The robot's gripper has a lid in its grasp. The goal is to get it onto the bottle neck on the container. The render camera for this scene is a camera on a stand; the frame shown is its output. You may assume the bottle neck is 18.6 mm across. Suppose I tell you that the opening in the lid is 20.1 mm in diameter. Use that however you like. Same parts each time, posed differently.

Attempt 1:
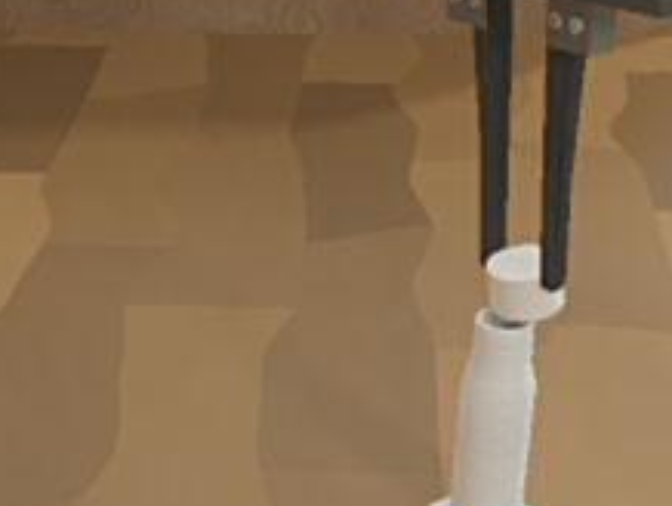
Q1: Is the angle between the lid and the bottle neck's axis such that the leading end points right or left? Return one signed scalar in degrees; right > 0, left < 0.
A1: 10
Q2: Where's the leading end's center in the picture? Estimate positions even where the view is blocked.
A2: (527, 303)
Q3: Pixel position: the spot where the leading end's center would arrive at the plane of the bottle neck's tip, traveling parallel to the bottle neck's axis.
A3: (526, 310)
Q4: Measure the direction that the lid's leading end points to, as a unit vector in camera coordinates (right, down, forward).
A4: [0.05, 0.86, 0.50]
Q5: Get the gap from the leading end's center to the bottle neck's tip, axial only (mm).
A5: 2 mm

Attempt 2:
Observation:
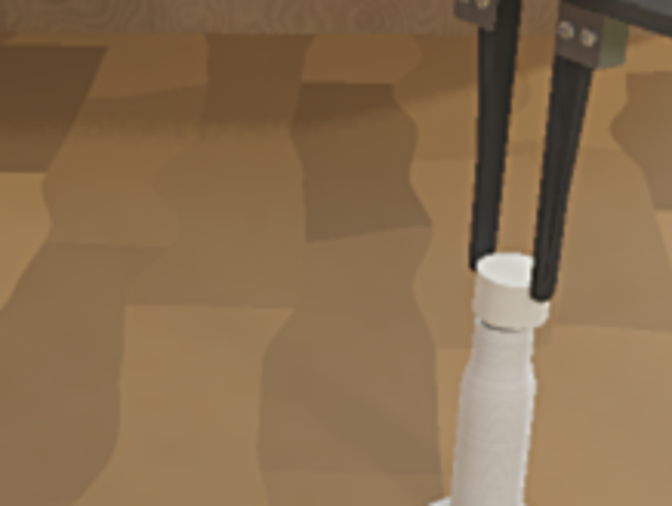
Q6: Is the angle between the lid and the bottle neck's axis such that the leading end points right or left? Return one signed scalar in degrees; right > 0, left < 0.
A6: -2
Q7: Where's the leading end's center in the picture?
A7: (509, 312)
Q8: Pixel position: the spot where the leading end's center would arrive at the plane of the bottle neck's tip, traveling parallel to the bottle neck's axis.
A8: (508, 322)
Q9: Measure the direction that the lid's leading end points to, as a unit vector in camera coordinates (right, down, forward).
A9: [-0.16, 0.89, 0.44]
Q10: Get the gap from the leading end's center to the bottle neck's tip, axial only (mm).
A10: 3 mm

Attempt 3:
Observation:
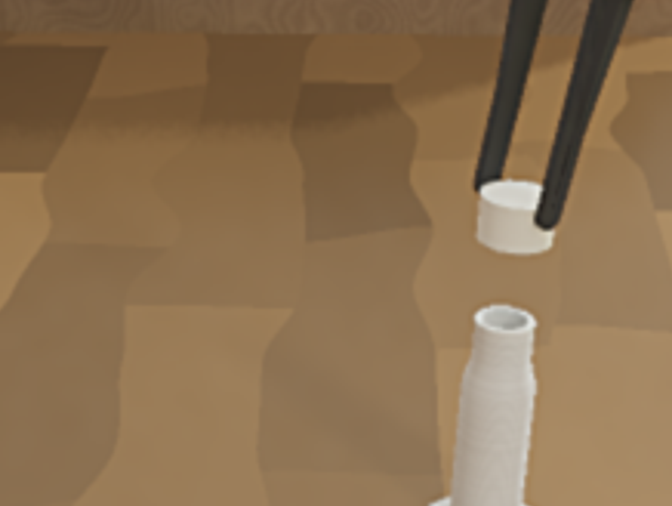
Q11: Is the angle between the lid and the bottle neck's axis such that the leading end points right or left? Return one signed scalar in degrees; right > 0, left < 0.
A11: 0
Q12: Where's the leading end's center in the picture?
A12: (514, 239)
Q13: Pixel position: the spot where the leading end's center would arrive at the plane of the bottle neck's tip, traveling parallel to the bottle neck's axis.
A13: (505, 318)
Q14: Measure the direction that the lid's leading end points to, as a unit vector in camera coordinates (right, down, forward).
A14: [-0.12, 0.90, 0.41]
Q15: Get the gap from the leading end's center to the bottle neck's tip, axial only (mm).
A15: 27 mm

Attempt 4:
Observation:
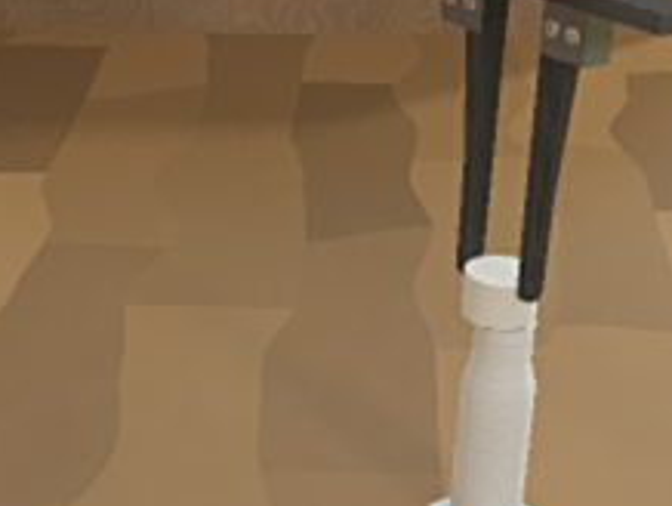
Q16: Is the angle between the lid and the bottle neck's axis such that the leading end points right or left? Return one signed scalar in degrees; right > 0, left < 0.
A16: 0
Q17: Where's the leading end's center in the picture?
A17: (498, 314)
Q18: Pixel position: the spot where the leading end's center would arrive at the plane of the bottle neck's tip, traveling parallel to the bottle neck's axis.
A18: (497, 318)
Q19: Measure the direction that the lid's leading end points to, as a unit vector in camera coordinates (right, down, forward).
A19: [-0.12, 0.90, 0.41]
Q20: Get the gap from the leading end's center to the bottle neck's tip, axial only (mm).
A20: 2 mm

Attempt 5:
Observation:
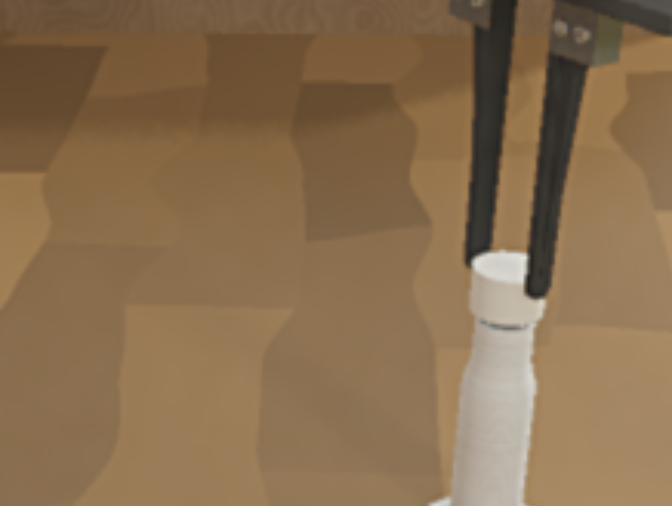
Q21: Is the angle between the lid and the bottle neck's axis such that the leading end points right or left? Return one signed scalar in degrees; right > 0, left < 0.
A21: 0
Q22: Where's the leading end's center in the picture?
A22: (506, 309)
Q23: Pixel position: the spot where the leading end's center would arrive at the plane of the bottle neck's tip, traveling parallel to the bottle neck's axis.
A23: (505, 319)
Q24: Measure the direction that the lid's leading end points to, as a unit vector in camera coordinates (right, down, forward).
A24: [-0.12, 0.90, 0.41]
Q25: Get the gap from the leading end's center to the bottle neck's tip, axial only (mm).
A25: 3 mm

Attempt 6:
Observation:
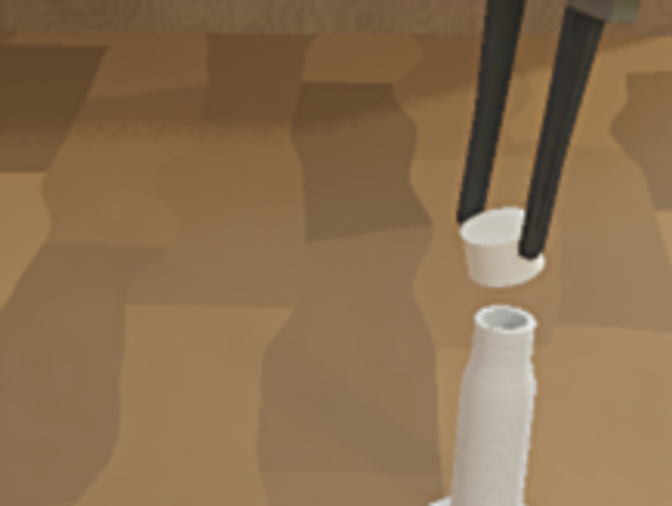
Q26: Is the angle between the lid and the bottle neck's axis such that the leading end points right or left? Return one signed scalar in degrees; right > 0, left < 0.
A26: 14
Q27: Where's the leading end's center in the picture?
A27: (506, 268)
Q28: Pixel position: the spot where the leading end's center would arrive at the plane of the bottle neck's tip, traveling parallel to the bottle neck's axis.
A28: (501, 320)
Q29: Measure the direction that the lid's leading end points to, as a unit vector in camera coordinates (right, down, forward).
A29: [0.12, 0.85, 0.51]
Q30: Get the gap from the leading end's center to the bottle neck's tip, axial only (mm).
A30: 18 mm

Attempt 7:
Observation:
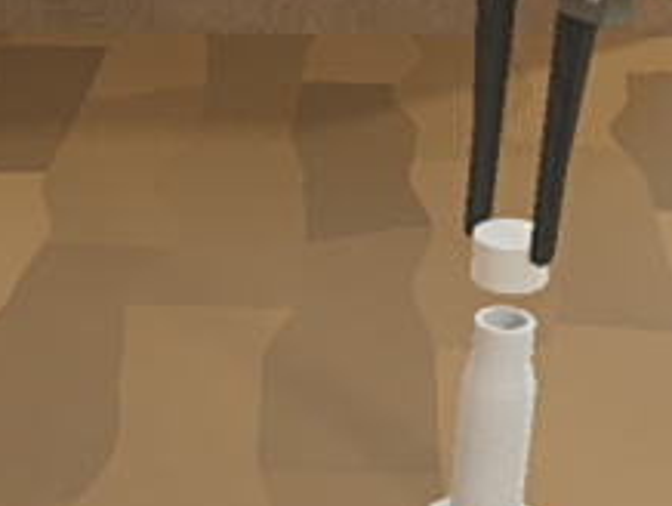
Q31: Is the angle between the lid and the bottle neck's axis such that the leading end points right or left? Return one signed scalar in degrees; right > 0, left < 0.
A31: 2
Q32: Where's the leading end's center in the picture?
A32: (509, 278)
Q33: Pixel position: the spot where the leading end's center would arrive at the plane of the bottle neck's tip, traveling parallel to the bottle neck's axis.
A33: (504, 323)
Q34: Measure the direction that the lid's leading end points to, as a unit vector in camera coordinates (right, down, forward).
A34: [-0.09, 0.90, 0.43]
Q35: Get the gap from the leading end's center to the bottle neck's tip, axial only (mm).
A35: 16 mm
